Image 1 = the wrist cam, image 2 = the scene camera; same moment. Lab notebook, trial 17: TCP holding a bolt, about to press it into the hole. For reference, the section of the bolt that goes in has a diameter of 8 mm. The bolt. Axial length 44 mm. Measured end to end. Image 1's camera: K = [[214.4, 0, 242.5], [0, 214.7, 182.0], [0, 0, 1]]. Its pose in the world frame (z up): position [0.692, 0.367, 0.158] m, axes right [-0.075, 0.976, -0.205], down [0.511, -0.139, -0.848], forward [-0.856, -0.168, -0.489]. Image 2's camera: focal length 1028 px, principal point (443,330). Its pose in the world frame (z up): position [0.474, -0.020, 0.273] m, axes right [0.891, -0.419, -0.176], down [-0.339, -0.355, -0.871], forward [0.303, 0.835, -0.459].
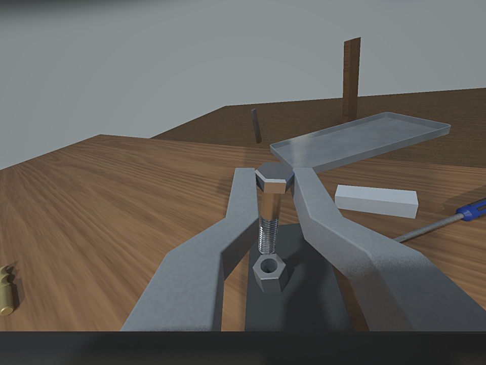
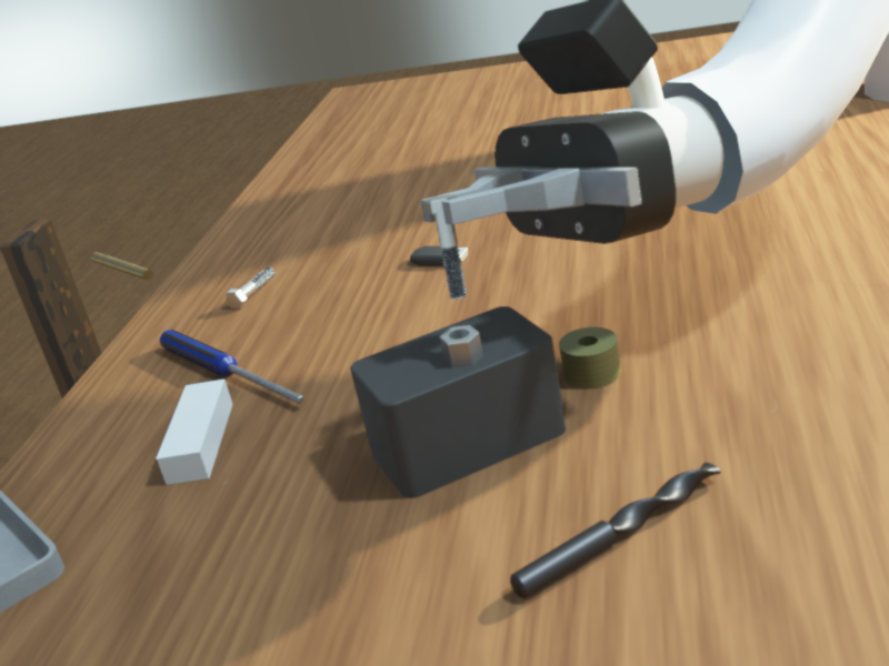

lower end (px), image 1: (266,248)
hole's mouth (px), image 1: (268,265)
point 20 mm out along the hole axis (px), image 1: (262,238)
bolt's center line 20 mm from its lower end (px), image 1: (269,218)
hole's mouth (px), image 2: (458,334)
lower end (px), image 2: (458,297)
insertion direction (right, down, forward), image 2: [0.18, 0.87, 0.46]
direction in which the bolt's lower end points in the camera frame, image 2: [0.18, 0.95, 0.24]
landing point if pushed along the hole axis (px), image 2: (464,330)
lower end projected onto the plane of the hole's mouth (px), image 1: (271,271)
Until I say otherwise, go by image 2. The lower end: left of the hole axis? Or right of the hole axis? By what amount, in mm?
3 mm right
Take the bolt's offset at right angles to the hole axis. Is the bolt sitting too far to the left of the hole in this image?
No
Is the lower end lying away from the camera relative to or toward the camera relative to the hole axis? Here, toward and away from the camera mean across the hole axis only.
away
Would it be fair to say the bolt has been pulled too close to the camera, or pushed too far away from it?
pushed
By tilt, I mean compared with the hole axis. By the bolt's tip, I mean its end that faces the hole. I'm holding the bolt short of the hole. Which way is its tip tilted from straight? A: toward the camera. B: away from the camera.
A
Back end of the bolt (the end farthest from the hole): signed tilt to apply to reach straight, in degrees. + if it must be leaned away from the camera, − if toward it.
-13.3°
